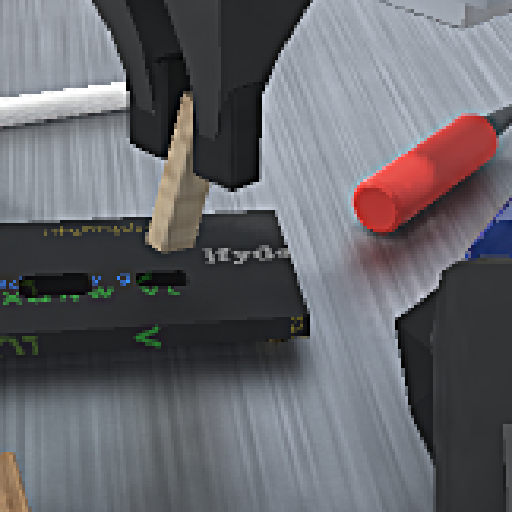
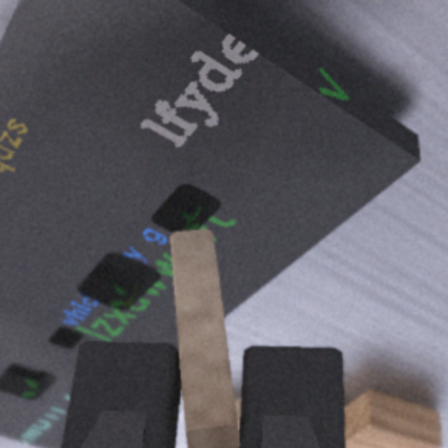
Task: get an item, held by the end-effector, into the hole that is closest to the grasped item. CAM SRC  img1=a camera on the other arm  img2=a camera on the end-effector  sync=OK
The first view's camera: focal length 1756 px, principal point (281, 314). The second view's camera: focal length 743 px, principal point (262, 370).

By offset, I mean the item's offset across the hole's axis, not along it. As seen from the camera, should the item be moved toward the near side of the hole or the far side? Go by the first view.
far
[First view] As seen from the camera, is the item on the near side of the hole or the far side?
near
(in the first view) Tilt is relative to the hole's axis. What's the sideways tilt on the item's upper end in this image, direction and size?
Right, 14°
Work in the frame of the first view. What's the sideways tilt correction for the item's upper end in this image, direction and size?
Left, 14°
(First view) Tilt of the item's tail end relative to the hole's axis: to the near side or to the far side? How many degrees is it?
1 deg to the near side
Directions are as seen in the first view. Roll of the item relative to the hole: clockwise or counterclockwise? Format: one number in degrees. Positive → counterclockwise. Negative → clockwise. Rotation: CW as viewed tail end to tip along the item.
+36
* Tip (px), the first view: (170, 243)
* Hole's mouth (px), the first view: (161, 279)
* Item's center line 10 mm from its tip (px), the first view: (182, 195)
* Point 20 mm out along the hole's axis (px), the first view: (159, 181)
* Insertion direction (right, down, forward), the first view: [-0.01, 0.88, 0.48]
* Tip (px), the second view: (194, 256)
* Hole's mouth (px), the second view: (185, 211)
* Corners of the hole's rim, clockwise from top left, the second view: (183, 180), (225, 202), (187, 240), (147, 220)
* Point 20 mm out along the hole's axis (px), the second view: (168, 339)
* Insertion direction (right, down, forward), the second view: [0.05, -0.86, 0.51]
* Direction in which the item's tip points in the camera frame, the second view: [-0.13, -0.75, 0.65]
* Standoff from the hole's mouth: 8.0 mm
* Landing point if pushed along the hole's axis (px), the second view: (199, 209)
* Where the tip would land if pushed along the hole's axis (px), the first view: (170, 281)
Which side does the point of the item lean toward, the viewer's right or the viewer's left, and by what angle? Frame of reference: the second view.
The viewer's left, 8°
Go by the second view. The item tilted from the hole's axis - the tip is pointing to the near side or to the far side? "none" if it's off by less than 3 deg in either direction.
Far side
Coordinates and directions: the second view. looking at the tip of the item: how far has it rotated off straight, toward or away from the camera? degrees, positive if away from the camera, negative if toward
+12°
